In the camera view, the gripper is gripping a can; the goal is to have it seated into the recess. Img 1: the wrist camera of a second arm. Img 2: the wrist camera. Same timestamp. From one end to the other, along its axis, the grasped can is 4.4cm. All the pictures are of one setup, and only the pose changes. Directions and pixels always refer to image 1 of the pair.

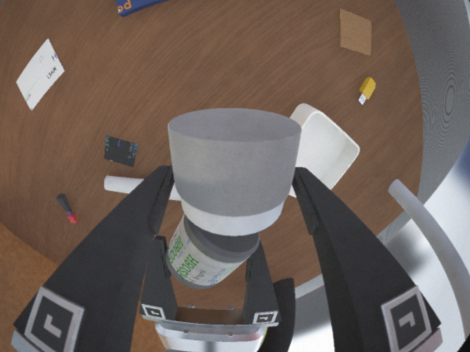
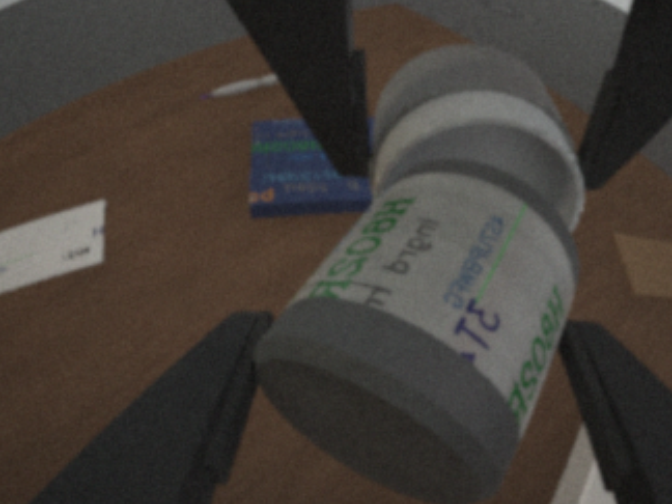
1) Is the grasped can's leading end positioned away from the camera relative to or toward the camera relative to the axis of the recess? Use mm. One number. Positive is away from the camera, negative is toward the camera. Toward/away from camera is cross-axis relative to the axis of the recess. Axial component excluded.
-1.7
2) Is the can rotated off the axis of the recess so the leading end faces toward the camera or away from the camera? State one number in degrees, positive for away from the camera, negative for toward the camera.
0
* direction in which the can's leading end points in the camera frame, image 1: [0.43, -0.78, -0.46]
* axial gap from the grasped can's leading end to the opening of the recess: 12.8 mm

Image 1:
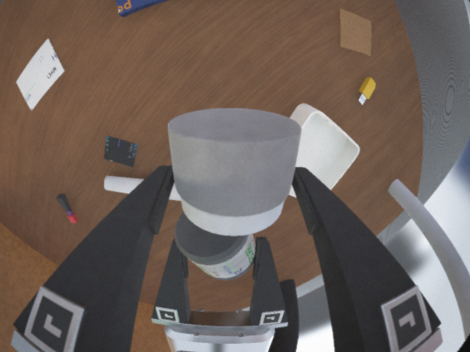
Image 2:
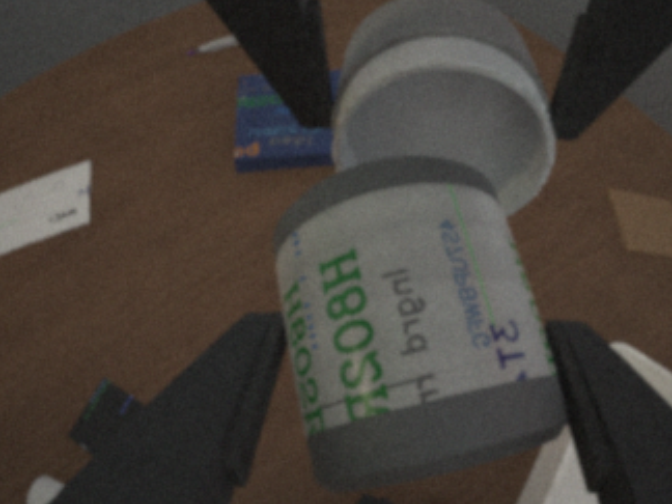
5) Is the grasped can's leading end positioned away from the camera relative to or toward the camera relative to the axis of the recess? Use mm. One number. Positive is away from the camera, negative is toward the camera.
0.5
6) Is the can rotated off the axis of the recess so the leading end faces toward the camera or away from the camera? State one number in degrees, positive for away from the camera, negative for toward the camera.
-14
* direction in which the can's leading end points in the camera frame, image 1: [-0.27, -0.71, -0.65]
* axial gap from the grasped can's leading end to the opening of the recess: 17.0 mm

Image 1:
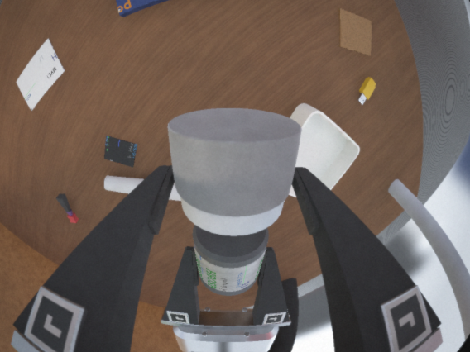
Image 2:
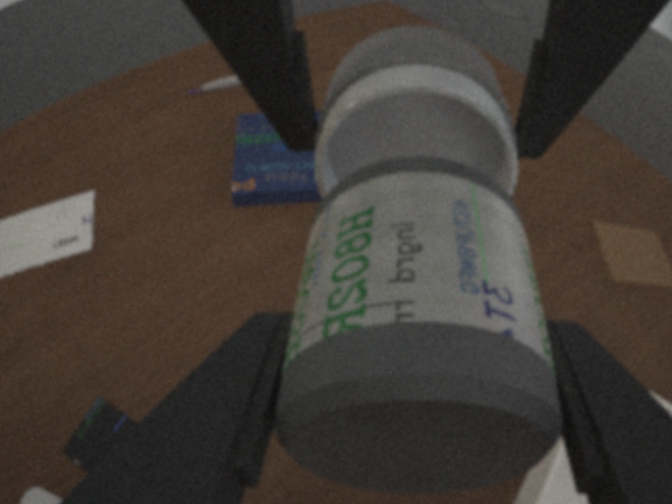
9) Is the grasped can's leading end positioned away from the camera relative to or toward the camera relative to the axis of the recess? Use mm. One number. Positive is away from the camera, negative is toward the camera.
0.0
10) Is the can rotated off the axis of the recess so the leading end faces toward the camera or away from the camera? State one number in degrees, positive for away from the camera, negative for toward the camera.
0
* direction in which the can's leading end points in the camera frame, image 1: [-0.01, -0.88, -0.47]
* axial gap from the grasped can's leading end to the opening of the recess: 20.3 mm

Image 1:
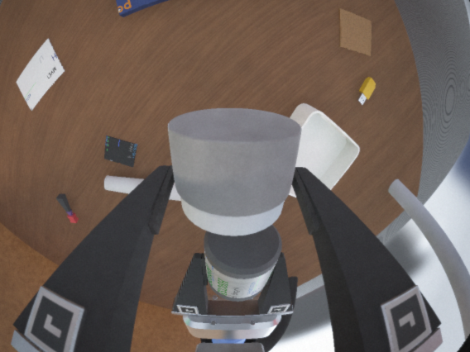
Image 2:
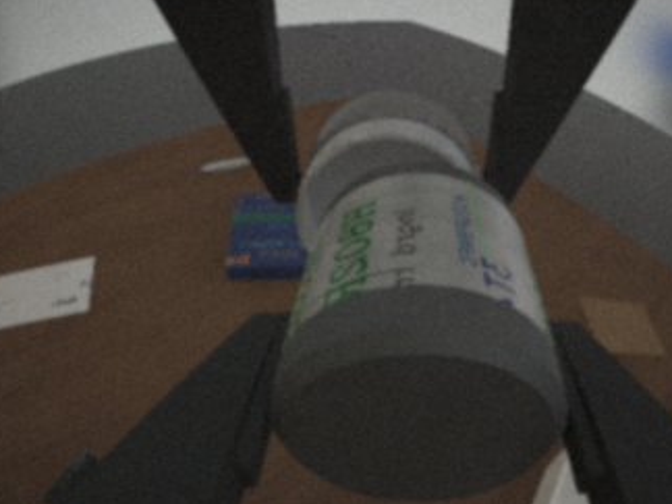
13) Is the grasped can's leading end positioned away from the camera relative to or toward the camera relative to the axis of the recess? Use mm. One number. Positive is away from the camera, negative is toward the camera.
-4.9
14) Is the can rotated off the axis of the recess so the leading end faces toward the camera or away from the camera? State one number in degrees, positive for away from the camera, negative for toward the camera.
-3
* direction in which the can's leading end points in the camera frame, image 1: [0.00, -0.85, -0.52]
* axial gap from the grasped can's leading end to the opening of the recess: 21.3 mm
